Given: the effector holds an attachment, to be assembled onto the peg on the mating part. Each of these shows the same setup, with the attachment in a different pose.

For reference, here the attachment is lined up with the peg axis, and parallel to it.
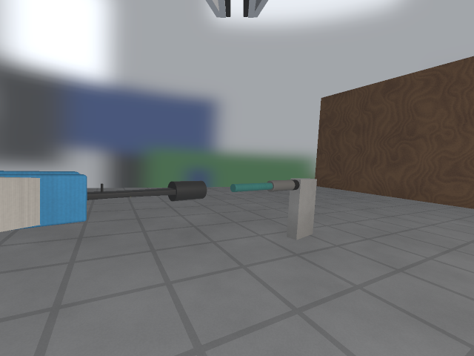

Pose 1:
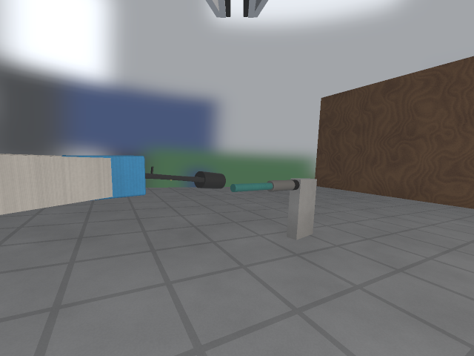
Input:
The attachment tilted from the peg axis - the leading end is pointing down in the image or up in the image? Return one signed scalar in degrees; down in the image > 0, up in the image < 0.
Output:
4

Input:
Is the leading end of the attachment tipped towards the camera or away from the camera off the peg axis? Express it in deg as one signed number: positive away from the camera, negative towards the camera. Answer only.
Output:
8

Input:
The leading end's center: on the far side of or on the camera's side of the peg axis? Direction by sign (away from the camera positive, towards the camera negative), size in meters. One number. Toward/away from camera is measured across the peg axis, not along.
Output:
0.0110

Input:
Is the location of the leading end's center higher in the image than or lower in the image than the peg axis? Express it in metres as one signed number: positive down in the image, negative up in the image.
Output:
-0.0058

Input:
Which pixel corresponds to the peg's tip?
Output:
[233, 188]

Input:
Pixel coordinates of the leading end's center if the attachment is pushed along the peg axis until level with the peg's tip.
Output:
[223, 181]

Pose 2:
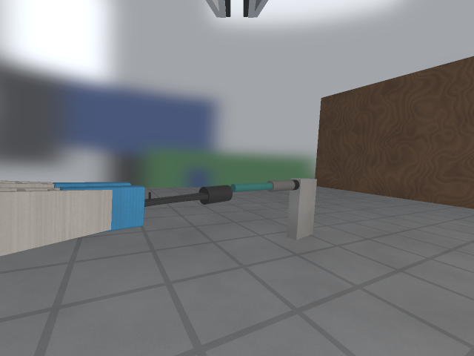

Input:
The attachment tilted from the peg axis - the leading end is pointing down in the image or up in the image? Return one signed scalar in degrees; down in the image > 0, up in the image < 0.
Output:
-2

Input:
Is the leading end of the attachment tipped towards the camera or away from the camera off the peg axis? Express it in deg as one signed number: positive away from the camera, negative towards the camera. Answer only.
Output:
1

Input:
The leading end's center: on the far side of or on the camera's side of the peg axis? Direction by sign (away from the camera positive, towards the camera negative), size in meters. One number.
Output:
0.0007

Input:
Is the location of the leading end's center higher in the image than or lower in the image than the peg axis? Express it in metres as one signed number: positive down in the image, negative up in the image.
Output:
0.0034

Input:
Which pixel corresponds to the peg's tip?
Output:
[233, 188]

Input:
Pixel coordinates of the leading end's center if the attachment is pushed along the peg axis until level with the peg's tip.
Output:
[232, 192]

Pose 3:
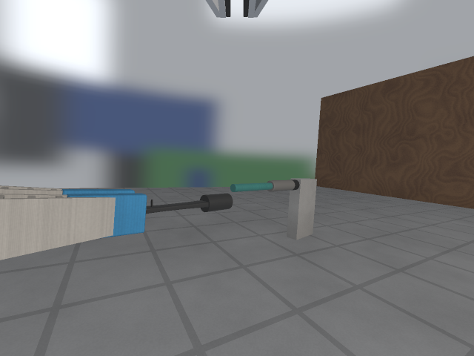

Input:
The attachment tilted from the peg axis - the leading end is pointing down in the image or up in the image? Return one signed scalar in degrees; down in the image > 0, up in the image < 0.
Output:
0

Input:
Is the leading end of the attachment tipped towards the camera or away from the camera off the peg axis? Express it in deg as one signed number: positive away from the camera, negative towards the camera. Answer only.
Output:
0

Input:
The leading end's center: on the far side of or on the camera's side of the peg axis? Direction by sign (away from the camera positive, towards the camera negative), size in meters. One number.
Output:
0.0043

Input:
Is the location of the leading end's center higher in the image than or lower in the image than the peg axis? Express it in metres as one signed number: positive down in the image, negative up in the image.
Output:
0.0097

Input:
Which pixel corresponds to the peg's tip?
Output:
[233, 188]

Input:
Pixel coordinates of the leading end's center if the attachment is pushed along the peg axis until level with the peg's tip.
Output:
[230, 200]

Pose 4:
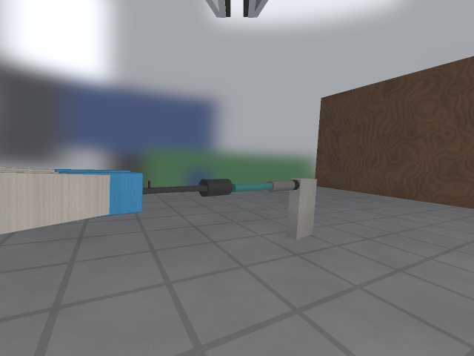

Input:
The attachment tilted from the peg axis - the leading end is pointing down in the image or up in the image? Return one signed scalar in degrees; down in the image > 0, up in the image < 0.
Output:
0

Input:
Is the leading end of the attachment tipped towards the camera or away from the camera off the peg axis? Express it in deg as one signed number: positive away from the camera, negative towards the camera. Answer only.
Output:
0

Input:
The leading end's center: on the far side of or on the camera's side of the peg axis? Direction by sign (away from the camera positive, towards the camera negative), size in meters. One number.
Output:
0.0006

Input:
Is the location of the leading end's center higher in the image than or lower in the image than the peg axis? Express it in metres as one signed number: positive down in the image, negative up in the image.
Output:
-0.0011

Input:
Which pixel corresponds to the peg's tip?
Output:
[233, 188]

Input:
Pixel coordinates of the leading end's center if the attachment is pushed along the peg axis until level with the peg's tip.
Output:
[232, 186]

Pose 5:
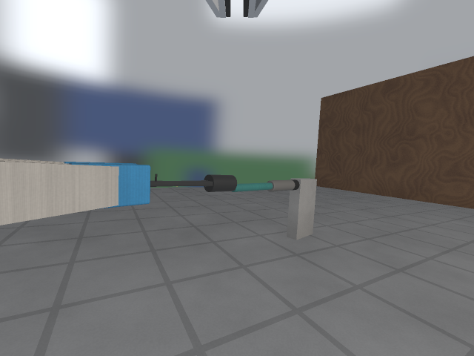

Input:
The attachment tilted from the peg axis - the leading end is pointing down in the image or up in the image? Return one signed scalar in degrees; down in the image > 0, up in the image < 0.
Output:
1

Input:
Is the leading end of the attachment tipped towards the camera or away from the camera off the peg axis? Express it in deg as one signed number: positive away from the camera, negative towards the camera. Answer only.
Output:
0

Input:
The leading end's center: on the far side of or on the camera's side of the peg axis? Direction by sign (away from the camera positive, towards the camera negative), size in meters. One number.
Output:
-0.0008

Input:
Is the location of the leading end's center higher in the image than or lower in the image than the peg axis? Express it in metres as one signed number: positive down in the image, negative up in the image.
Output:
-0.0038

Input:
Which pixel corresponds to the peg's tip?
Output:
[233, 188]

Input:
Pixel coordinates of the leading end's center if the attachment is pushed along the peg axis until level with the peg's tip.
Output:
[233, 183]

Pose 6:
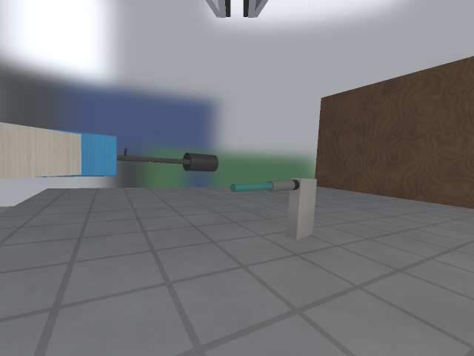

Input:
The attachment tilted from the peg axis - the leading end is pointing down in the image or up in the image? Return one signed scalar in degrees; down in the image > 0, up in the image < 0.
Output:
1

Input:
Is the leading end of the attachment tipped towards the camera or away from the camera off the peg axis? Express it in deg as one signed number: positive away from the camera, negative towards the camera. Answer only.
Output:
-4

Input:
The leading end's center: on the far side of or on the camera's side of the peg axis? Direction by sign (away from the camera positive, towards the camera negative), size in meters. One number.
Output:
0.0037

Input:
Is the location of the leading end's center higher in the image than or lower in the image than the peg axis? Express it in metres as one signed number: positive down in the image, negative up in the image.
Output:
-0.0186

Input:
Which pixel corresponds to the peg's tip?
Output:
[233, 188]

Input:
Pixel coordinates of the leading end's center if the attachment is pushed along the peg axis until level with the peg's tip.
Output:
[229, 164]
